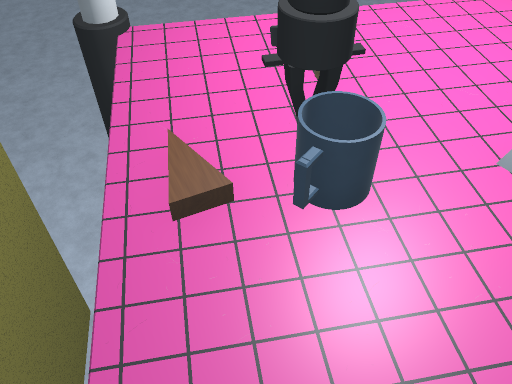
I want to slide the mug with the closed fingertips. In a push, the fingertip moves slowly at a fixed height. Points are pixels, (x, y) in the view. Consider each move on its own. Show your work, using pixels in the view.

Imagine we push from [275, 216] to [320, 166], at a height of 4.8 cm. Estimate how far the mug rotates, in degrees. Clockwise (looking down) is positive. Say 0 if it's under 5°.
Center of mass: [332, 158]
The line of the push goes through the center of mass.
That leaves almost no lever to turn it.
Answer: 0

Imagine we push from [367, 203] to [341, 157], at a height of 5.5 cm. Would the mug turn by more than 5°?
Center of mass: [332, 158]
Looking along the push, its line passes 0.1 cm right of the center of mass.
That leaves almost no lever to turn it.
Answer: No.
